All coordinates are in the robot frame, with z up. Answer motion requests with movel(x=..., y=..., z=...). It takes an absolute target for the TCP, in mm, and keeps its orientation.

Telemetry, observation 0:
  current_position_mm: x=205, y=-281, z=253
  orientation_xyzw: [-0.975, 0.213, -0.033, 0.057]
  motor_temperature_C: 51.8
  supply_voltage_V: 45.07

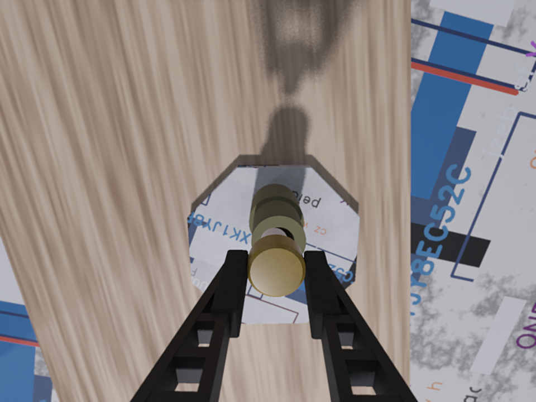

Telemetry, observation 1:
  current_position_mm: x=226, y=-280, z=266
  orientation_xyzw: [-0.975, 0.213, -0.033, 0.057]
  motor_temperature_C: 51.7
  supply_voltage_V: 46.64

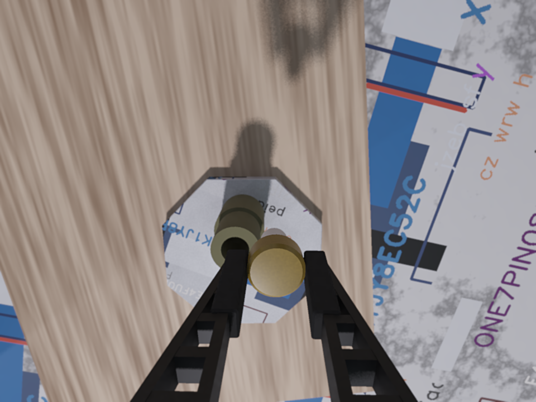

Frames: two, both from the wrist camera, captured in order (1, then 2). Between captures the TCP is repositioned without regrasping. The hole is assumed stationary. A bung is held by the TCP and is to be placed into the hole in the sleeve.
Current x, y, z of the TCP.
x=226, y=-280, z=266

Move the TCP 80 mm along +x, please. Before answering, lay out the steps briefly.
Now at x=226, y=-280, z=266
Move by x=80, y=0, z=0
x: 226 + 80 = 306
y: -280 + 0 = -280
z: 266 + 0 = 266
So: movel(x=306, y=-280, z=266)
